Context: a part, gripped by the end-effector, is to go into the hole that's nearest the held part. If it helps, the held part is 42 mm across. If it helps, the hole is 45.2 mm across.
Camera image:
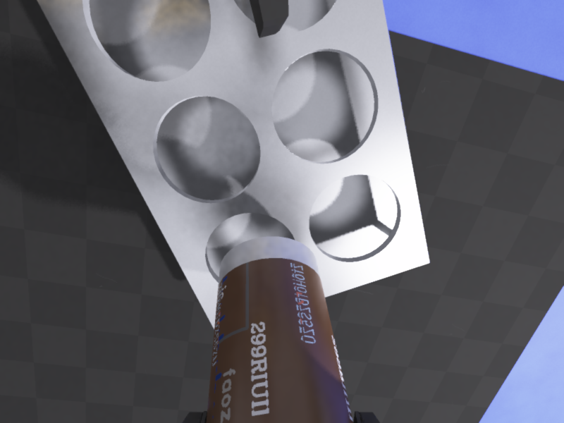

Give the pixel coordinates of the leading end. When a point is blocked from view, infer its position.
x=268, y=267
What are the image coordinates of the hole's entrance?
x=252, y=256
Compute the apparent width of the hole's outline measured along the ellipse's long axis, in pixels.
92
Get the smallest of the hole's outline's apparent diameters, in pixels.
82
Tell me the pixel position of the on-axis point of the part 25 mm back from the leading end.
x=272, y=319
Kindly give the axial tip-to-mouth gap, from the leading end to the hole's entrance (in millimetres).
16.2
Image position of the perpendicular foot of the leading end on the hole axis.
x=251, y=273
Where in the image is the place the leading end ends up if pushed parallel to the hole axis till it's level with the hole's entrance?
x=267, y=250
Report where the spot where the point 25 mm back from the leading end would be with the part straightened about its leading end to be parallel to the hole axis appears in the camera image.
x=271, y=301
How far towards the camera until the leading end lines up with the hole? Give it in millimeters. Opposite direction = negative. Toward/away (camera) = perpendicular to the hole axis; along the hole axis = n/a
-2.9
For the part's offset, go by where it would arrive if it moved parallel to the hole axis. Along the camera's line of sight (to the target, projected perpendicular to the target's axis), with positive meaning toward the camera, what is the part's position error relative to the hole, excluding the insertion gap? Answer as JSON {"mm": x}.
{"mm": 2.9}
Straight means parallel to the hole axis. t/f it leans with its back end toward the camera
false
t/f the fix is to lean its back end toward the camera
true
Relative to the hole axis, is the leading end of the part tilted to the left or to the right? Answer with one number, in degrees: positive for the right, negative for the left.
-1
